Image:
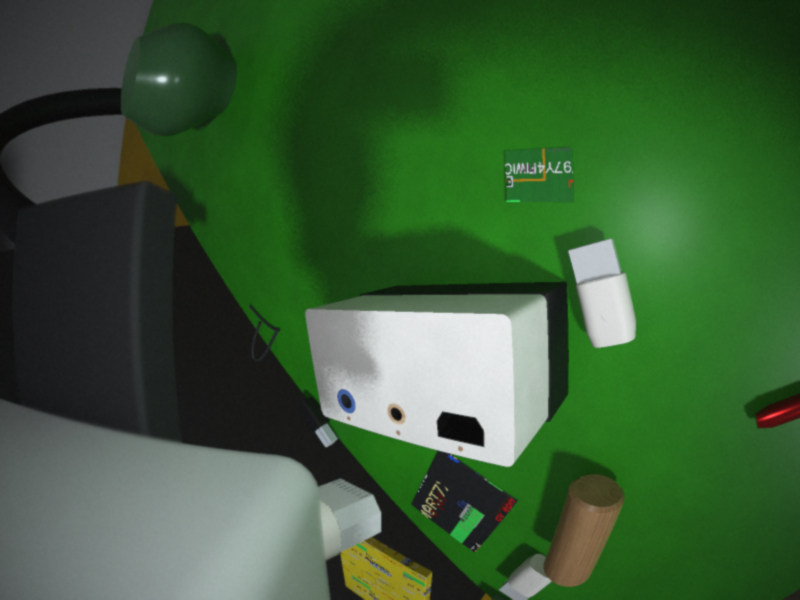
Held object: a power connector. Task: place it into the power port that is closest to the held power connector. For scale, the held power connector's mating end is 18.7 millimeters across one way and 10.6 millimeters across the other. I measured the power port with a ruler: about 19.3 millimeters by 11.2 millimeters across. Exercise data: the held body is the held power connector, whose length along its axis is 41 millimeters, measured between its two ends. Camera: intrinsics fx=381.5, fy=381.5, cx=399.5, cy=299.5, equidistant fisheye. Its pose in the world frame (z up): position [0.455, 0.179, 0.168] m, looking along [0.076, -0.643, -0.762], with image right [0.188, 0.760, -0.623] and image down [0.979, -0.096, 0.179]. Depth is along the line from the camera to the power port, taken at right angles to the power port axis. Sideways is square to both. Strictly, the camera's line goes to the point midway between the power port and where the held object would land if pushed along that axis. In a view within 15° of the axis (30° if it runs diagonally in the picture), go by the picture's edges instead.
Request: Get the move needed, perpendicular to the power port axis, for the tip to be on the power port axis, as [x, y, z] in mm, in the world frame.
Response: [-2.0, 4.7, 0.0]
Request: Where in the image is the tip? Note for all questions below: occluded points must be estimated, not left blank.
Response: (357, 502)
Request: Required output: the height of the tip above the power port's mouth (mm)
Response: 47 mm
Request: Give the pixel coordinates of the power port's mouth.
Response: (459, 428)
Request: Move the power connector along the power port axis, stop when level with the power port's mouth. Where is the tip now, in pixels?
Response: (449, 432)
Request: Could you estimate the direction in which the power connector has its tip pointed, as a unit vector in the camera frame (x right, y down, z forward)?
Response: [0.68, 0.00, 0.73]
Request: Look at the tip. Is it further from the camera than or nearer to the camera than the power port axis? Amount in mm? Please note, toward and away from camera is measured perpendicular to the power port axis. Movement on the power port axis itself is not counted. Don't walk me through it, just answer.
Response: Further, 5 mm
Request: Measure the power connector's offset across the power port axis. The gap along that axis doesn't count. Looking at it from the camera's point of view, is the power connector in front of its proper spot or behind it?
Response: behind
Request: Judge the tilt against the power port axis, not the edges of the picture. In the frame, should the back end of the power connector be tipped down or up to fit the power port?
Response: down
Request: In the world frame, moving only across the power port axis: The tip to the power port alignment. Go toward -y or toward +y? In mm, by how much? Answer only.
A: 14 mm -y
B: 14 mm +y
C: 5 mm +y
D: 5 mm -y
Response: C
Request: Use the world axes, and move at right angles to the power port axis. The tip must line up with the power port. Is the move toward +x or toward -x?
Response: -x
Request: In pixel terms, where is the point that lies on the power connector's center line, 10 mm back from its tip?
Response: (328, 514)
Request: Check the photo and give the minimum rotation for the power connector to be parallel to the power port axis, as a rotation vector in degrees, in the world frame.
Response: [-3, 11, 0]
